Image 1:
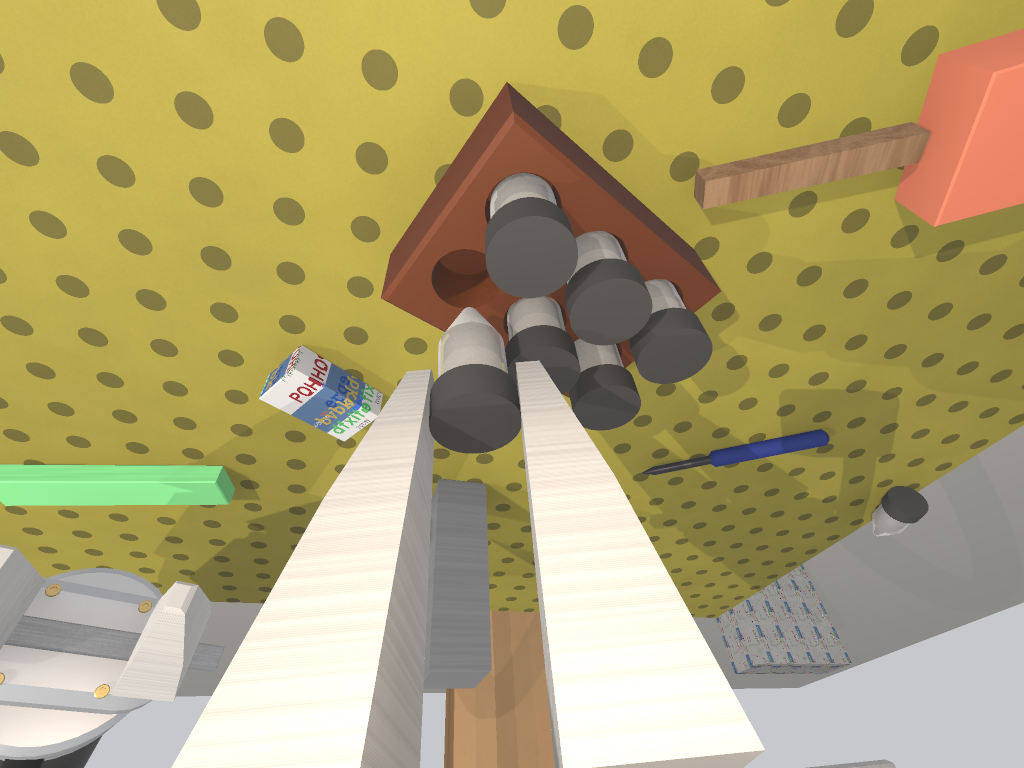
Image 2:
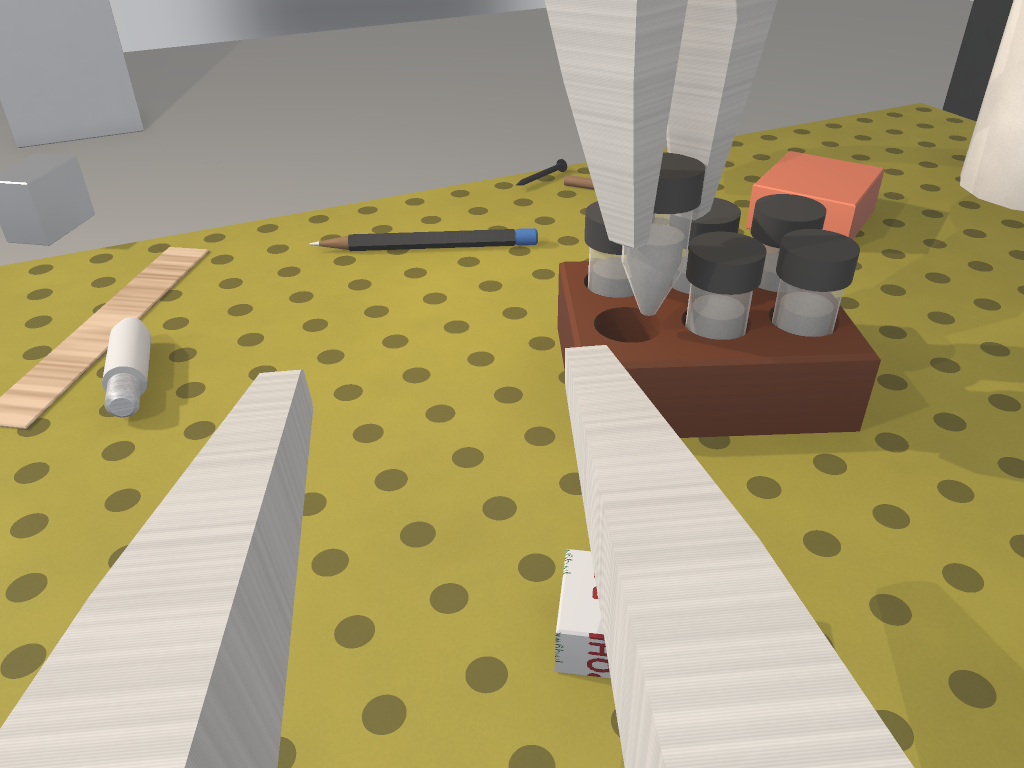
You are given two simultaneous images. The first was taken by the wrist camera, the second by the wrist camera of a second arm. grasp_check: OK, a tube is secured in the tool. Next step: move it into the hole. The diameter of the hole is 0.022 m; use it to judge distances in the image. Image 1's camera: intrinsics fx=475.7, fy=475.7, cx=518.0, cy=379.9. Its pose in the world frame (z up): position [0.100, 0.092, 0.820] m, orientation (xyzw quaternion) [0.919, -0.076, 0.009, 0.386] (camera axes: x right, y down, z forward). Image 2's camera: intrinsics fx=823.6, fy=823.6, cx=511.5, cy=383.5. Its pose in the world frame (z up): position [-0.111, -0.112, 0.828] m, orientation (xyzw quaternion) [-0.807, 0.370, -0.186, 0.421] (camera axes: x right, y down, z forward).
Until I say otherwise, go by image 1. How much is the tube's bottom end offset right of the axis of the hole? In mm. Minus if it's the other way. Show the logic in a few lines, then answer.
Tip at [469, 313], hole at [466, 280]
Gap along the axis ≈ 7.5 mm
Pushed straight in, it lands at [469, 299]
Its miss has a component of 2.8 px right
Scale that way ≈ 3.14 px/mm
Offset = 2.8 / 3.14 = 0.9 mm
Answer: 0.9
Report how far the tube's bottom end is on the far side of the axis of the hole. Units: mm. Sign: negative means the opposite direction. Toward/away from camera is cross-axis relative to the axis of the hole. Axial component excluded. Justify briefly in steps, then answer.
Image 1: tip at [469, 313], hole at [466, 280]
Image 2: tip at [648, 312], hole at [628, 324]
Let g be the gap along the axis, d the offset away from image 1's camera, and s the offset to the right in image 1
s ≈ 0.9 mm
In image 1 it looks 10.1 mm out along the axis: 0.55 g + 0.84 d = 10.1
In image 2 it looks 4.2 mm out along the axis: 0.86 g - 0.36 d + 0.37 s = 4.2
Solving: g = 7.5 mm, d = 7.1 mm
Answer: 7.1
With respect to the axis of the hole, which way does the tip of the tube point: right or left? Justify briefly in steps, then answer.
Tip at [469, 313]
30 mm back along its center line: [473, 379]
If it were straight, that would be at [469, 380]
The difference has a component of 3.6 px right
At about 3.71 px/mm, that's 3.6 / 3.71 = 1.0 mm
Its rear end leans asin(1.0 / 30) = 2° that way, so its tip points left
Answer: left
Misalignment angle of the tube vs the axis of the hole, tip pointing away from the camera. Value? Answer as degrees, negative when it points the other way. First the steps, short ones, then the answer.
Tip at [469, 313]
30 mm back along its center line: [473, 379]
If it were straight, that would be at [469, 380]
The difference has a component of 1.5 px toward the camera
At about 2.61 px/mm, that's 1.5 / 2.61 = 0.6 mm
Its rear end leans asin(0.6 / 30) = 1° that way, so its tip points away from the camera
Answer: 1
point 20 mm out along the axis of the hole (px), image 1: [466, 319]
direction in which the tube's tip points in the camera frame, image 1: [-0.11, -0.69, 0.71]
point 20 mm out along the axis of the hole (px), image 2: [632, 268]
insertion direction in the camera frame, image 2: [0.01, 0.82, 0.58]
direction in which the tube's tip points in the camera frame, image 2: [0.00, 0.84, 0.55]
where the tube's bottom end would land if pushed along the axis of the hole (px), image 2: [646, 332]
